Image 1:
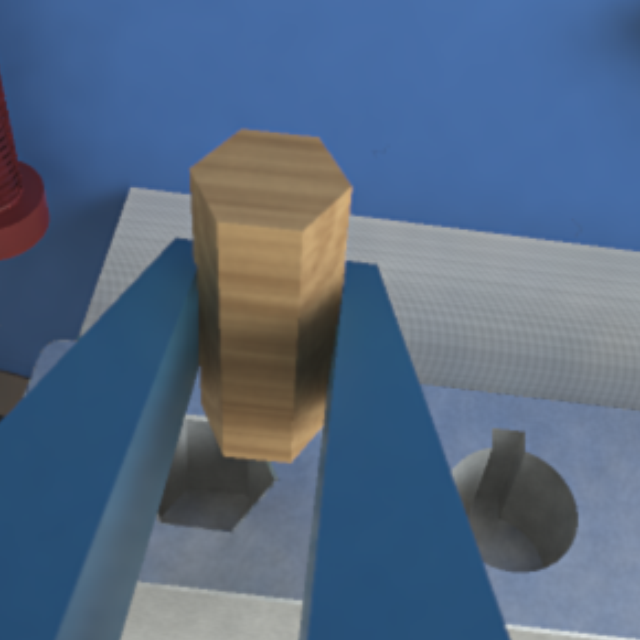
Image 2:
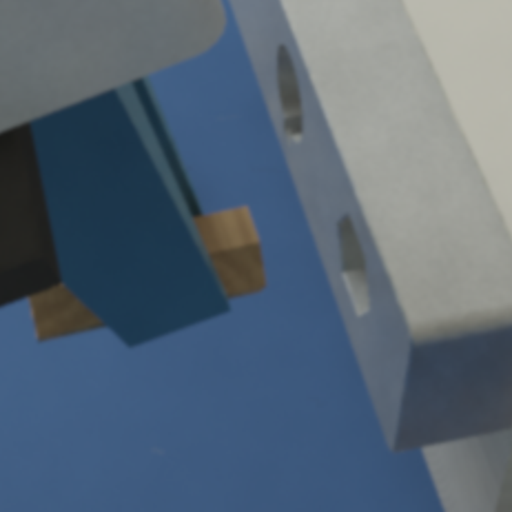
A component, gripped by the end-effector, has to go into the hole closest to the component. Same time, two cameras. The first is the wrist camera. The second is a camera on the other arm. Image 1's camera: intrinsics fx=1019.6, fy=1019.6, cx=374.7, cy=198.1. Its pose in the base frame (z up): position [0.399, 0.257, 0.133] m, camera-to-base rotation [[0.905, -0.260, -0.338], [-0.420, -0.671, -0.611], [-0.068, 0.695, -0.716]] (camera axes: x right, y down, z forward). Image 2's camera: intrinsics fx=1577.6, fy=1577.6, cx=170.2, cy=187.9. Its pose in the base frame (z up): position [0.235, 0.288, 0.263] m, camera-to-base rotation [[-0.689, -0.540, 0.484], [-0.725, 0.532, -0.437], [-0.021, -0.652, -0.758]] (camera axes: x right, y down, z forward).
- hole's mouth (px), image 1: x=207, y=470
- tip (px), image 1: x=265, y=411
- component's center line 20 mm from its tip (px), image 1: x=268, y=296
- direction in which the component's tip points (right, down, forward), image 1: [-0.09, 0.73, 0.68]
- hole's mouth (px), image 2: x=352, y=264
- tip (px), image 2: x=253, y=249
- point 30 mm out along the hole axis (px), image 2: x=166, y=299
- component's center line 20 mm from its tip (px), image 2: x=131, y=276
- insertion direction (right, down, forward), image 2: [0.98, -0.17, 0.12]
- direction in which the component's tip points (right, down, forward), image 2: [0.97, -0.21, 0.12]
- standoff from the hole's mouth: 1.43 cm
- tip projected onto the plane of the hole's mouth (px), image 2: x=340, y=233
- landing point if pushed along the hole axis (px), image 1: x=261, y=475
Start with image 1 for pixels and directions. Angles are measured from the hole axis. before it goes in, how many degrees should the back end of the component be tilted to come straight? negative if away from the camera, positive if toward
+2°
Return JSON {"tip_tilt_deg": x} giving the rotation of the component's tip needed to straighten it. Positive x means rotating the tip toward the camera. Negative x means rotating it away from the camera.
{"tip_tilt_deg": -2}
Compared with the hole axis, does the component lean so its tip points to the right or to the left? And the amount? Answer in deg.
right, 1°
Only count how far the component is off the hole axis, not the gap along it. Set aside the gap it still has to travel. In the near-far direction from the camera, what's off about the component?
It's too near the camera.
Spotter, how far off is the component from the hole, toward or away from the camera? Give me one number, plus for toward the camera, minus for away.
+0.7 mm
